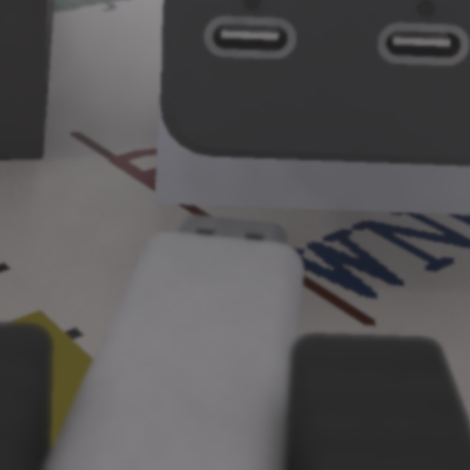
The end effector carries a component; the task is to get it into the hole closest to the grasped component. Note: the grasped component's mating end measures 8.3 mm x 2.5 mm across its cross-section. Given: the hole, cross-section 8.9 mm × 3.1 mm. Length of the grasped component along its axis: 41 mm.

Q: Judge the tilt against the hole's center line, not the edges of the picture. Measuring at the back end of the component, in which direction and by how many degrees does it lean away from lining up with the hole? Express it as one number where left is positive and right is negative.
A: +7.4°
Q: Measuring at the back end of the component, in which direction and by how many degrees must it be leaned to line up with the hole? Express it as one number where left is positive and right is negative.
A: -7.4°
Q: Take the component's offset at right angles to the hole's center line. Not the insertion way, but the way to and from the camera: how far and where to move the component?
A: 1.2 mm closer to the camera
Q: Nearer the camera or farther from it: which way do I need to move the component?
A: Nearer the camera.
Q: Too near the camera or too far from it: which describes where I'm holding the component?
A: Too far from it.
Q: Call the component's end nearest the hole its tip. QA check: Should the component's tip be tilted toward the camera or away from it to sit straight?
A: The tip should be tilted 6.4° toward the camera.
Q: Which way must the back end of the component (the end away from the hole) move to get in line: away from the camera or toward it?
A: Away from the camera
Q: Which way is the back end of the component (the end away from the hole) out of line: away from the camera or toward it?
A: Toward it
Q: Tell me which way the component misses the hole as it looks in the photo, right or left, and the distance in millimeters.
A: Left, 3.5 millimeters
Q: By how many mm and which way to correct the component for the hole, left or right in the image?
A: 3.5 mm right
